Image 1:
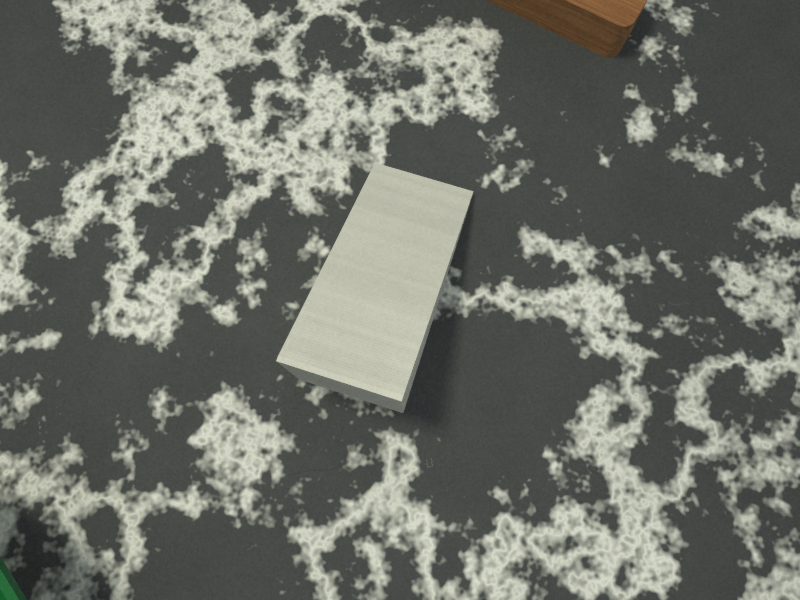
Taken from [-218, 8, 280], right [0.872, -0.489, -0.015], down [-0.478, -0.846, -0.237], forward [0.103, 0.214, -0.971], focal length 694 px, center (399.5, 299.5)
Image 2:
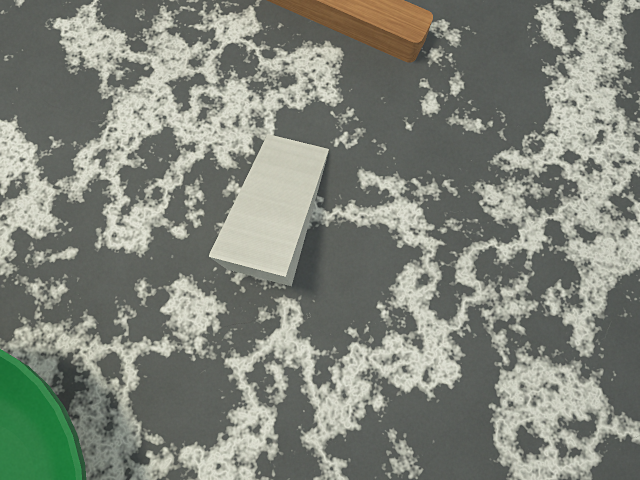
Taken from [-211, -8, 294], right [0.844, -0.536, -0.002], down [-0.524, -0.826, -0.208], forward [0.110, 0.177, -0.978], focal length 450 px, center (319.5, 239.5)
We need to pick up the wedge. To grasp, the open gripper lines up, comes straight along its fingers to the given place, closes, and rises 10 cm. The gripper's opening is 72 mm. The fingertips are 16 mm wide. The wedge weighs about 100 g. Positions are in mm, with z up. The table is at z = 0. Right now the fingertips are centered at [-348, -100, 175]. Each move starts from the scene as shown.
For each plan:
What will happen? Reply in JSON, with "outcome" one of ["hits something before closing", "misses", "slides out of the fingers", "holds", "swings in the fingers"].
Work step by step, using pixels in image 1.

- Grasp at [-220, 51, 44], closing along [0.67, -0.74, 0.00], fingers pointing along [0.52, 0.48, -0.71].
Open fingertips: [246, 327] and [444, 392]
Their height above the table: 44 mm
Way in: clear.
The fingers overlap it by 9 mm from their tips.
Width at the pads: 43 mm
Once gripped, the pads press on it head-on.
Weight: about 100 g
Center of mass: [375, 307]
The pads can hold that.
Answer: {"outcome": "holds"}

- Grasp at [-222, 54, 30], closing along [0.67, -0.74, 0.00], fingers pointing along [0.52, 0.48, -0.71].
Open fingertips: [248, 330] and [434, 392]
Their height above the table: 30 mm
Way in: clear.
The fingers overlap it by 20 mm from their tips.
Width at the pads: 44 mm
Once gripped, the pads press on it head-on.
Weight: about 100 g
Center of mass: [375, 307]
The pads can hold that.
Answer: {"outcome": "holds"}

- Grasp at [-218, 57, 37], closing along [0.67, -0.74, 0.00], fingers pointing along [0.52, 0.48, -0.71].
Open fingertips: [249, 313] and [440, 376]
Their height above the table: 37 mm
Way in: clear.
The fingers overlap it by 19 mm from their tips.
Width at the pads: 44 mm
Once gripped, the pads press on it head-on.
Weight: about 100 g
Center of mass: [375, 307]
The pads can hold that.
Answer: {"outcome": "holds"}
